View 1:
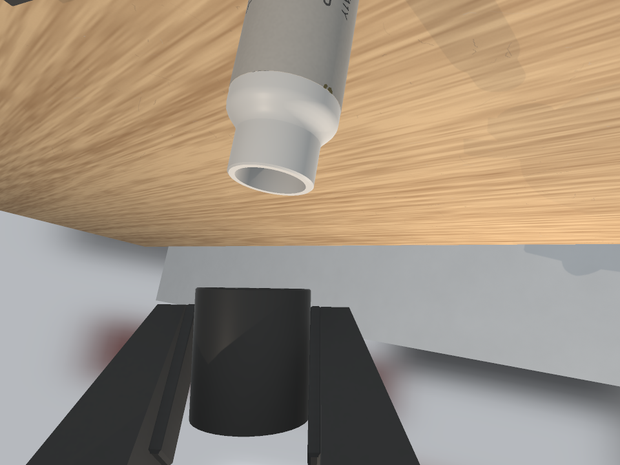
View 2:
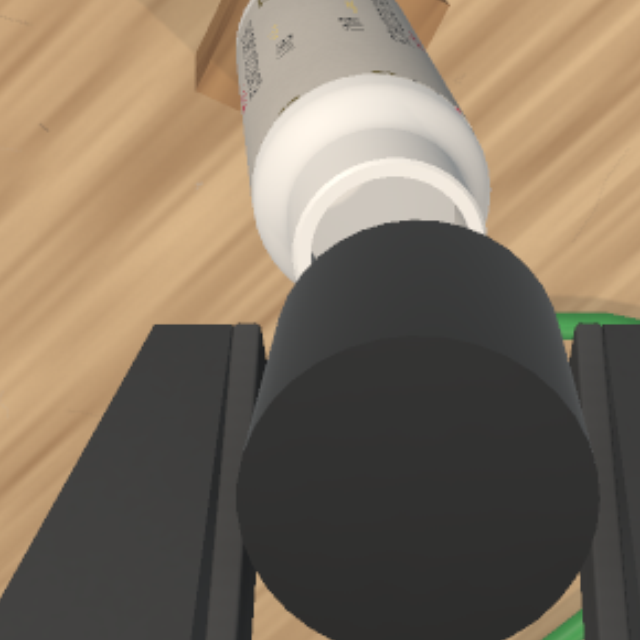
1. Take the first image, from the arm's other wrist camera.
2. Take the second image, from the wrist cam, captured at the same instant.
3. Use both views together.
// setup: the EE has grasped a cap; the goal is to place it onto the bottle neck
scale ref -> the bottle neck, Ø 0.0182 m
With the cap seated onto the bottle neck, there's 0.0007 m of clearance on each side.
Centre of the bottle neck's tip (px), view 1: (270, 181)
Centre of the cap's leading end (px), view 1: (254, 288)
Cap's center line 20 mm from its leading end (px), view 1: (250, 393)
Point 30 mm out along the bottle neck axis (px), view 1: (242, 328)
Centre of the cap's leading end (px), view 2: (417, 356)
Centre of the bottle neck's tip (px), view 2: (391, 253)
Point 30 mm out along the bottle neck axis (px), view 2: (444, 410)
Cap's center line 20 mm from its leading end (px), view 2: (417, 475)
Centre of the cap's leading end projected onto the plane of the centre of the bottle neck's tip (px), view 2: (383, 248)
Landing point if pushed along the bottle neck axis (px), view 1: (274, 182)
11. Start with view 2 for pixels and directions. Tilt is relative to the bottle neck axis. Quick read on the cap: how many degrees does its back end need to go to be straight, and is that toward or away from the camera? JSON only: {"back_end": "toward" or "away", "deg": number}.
{"back_end": "away", "deg": 7}
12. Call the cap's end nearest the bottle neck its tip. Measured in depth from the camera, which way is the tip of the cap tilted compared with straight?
Away from the camera
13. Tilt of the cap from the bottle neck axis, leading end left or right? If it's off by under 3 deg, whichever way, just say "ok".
Right
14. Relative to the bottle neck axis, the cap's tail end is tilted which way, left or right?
Left
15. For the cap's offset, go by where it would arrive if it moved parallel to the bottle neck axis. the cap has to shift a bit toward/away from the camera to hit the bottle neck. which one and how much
away, 0.7 mm
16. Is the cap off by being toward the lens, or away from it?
Toward the lens, 0.7 mm.
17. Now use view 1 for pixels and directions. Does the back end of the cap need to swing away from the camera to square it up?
No
